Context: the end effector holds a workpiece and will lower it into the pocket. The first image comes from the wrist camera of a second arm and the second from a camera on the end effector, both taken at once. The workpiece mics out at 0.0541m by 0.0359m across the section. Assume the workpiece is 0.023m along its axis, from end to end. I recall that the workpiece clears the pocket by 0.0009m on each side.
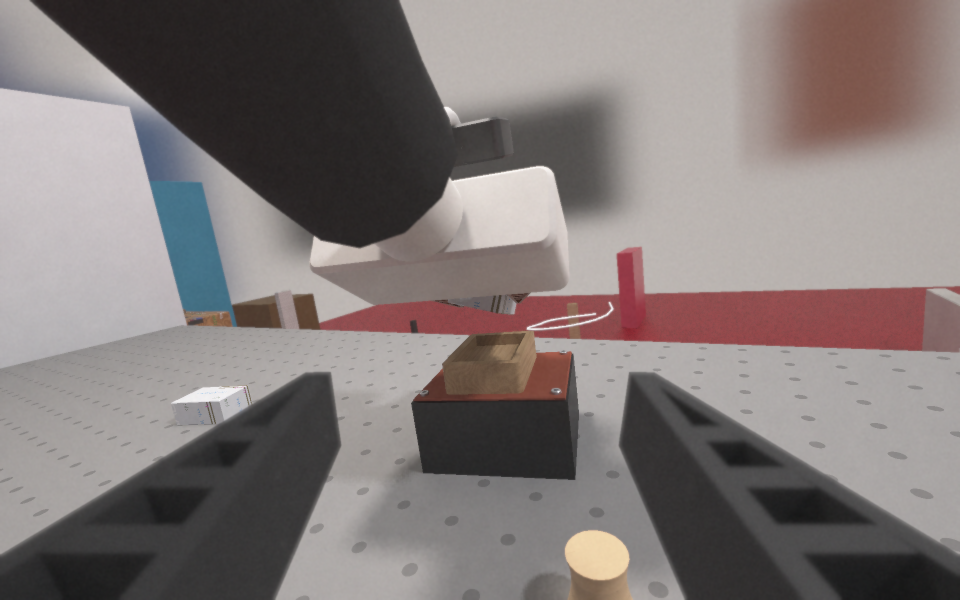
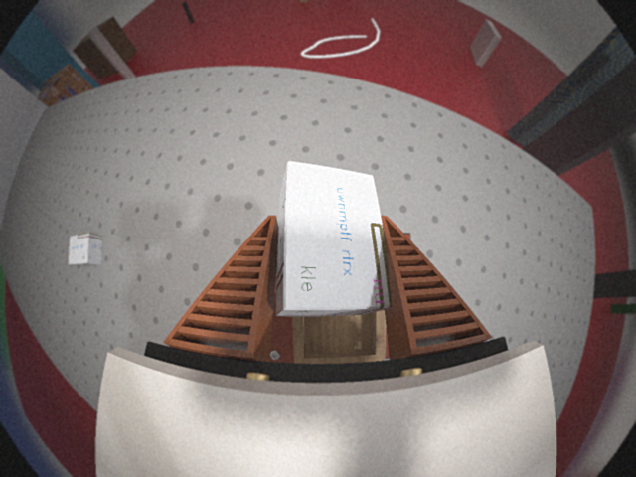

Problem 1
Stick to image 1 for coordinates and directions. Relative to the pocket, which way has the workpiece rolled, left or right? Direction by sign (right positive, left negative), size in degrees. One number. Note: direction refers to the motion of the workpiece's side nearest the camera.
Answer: -1
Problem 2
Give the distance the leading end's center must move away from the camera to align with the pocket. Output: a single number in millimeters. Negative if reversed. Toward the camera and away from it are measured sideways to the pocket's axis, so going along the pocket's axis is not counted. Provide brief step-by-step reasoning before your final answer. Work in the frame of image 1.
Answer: Leading end at x=483, y=309, pocket at x=491, y=346
Gap along the axis ≈ 20.2 mm
Pushed straight in, it lands at x=486, y=335
Its miss has a component of 10.9 px away from the camera
Scale that way ≈ 0.4 px/mm
Offset = 10.9 / 0.4 = 27.2 mm
Answer: -27.2
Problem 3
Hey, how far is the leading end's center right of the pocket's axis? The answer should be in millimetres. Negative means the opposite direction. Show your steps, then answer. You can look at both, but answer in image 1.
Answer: Leading end at x=483, y=309, pocket at x=491, y=346
Gap along the axis ≈ 20.2 mm
Pushed straight in, it lands at x=486, y=335
Its miss has a component of 3.6 px left
Scale that way ≈ 1.44 px/mm
Offset = 3.6 / 1.44 = 2.5 mm
Answer: -2.5
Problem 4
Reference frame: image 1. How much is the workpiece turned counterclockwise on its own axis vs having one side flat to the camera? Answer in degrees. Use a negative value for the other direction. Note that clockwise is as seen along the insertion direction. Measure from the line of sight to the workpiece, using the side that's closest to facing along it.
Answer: -15
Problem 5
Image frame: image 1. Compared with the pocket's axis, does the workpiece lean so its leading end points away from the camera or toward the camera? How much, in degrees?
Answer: toward, 10°
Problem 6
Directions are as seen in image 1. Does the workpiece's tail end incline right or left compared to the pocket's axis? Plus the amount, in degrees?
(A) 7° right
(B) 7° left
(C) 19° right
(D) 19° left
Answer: C
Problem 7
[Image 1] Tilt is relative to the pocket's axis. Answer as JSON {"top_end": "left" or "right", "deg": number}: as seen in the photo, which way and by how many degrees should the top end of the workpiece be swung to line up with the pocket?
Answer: {"top_end": "left", "deg": 19}
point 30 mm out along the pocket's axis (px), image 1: x=486, y=302
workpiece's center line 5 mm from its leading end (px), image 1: x=484, y=302
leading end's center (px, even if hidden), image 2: x=319, y=252
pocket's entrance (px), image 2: x=339, y=305
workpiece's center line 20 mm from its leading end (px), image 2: x=335, y=231
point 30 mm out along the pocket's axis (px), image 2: x=347, y=315
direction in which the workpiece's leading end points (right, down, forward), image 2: [-0.27, 0.40, 0.88]
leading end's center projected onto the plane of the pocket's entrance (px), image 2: x=319, y=256
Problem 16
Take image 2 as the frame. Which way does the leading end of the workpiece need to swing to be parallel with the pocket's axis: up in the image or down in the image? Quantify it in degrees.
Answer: up, 15°
